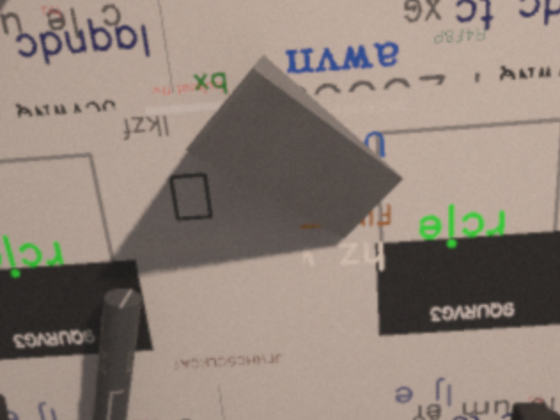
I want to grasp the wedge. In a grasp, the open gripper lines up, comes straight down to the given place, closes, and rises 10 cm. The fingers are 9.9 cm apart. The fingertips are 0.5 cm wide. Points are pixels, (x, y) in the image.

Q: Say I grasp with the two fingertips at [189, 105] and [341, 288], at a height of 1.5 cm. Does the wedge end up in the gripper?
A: No
